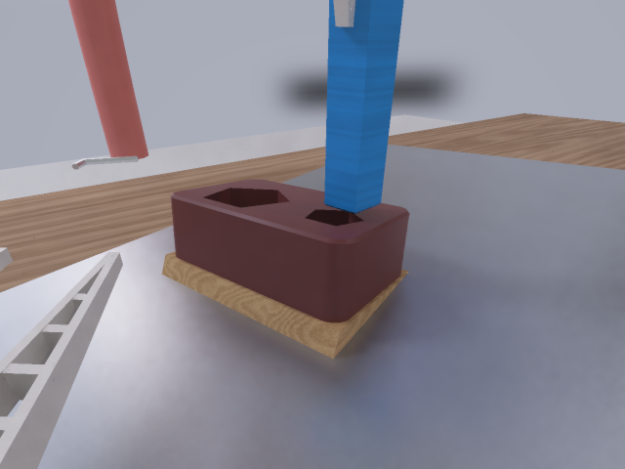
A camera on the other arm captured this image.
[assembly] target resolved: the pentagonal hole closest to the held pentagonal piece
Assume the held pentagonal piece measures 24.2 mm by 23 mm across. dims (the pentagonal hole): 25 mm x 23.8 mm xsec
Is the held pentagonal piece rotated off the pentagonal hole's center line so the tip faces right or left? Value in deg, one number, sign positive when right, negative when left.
+1.3
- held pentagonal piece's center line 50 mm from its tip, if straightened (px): [362, 77]
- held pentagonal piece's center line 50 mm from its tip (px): [359, 78]

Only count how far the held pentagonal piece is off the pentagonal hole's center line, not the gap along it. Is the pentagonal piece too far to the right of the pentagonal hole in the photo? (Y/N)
Y

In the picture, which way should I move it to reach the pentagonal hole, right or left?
left

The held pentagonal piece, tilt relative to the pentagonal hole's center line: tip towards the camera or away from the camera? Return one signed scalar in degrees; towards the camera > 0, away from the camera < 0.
-11.7
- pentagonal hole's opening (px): [334, 216]
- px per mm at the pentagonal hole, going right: 2.3
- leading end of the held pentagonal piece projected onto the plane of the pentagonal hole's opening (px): [350, 213]
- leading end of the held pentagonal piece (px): [351, 202]
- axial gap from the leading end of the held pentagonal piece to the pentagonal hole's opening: 5.3 mm

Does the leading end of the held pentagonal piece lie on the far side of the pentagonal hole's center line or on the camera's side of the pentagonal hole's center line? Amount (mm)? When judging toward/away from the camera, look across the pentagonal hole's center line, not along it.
far side, 6.4 mm

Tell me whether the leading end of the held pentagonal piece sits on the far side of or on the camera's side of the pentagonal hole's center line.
far side
